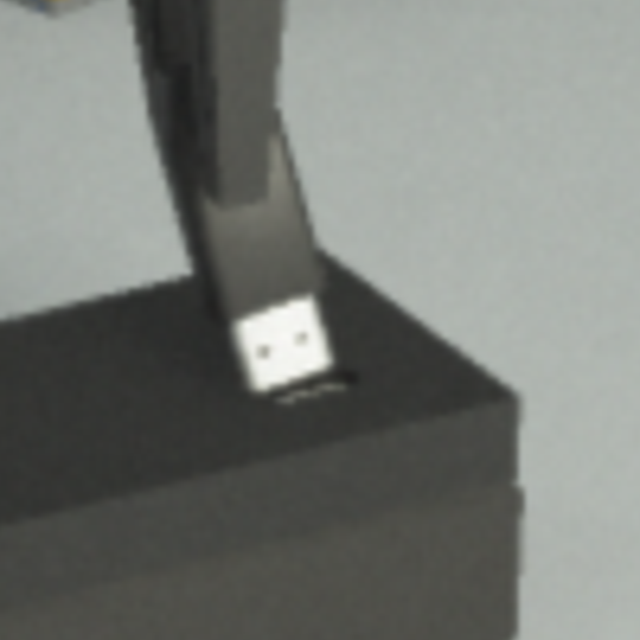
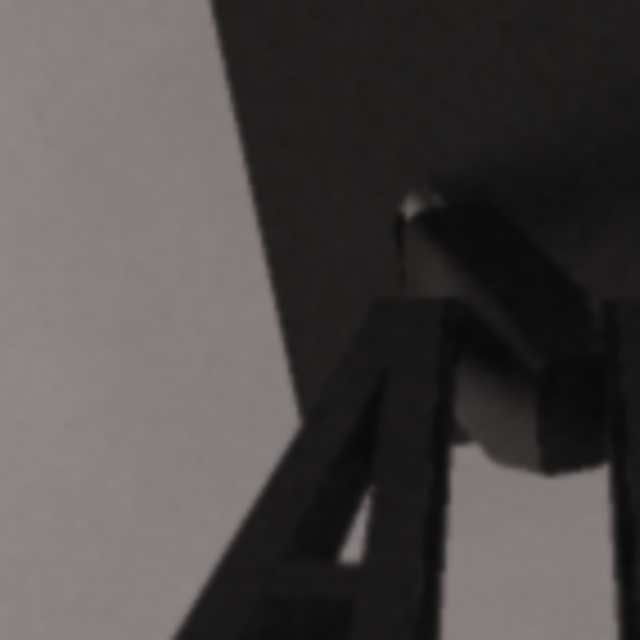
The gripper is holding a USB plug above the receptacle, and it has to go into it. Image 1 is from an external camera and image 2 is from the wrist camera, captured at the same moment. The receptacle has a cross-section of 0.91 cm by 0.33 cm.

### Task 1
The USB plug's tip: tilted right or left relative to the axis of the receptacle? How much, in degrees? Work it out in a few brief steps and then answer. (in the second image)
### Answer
Tip at [422, 244]
20 mm back along its center line: [517, 351]
If it were straight, that would be at [409, 417]
The difference has a component of 102.4 px right
At about 16.69 px/mm, that's 102.4 / 16.69 = 6.1 mm
Its rear end leans asin(6.1 / 20) = 18° that way, so its tip points left
=> 18 deg left
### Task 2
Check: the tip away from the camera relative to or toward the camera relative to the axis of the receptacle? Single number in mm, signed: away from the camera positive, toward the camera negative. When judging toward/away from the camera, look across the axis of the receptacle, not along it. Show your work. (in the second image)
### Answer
The second image: tip at [422, 244], receptacle at [424, 264]
The first image: tip at [288, 378], receptacle at [311, 384]
Let g be the gap along the axis, d the offset away from the second image's camera, and s the offset to the right in the second image
s ≈ -0.2 mm
In the second image it looks -1.3 mm out along the axis: 0.51 g + 0.86 d = -1.3
In the first image it looks 0.5 mm out along the axis: 0.89 g + 0.14 d + 0.43 s = 0.5
Solving: g = 1.0 mm, d = -2.1 mm
=> -2.1
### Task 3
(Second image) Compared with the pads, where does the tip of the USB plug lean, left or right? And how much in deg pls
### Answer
19 deg left
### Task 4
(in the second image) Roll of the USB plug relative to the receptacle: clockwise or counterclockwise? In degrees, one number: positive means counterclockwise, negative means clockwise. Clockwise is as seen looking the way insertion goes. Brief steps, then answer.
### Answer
Across its tip, its midline runs from [404, 247] to [439, 242]
Matched to the receptacle, that would run from [405, 249] to [439, 239]
So it's rolled about 9° clockwise
=> -9
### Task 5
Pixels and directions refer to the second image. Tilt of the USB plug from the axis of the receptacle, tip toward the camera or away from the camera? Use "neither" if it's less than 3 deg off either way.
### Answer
away
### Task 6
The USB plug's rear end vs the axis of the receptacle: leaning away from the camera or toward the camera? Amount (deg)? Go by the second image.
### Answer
12 deg toward
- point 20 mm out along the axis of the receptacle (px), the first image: [316, 181]
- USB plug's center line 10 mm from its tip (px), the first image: [258, 273]
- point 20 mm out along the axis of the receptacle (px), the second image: [412, 437]
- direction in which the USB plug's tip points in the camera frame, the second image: [-0.32, -0.13, 0.94]
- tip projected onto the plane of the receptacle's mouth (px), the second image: [423, 236]
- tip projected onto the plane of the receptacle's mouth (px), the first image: [288, 388]
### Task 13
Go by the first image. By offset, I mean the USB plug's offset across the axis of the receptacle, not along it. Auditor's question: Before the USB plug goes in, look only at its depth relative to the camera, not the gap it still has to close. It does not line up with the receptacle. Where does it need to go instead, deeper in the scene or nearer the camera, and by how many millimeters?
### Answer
Deeper in the scene, 0.8 mm
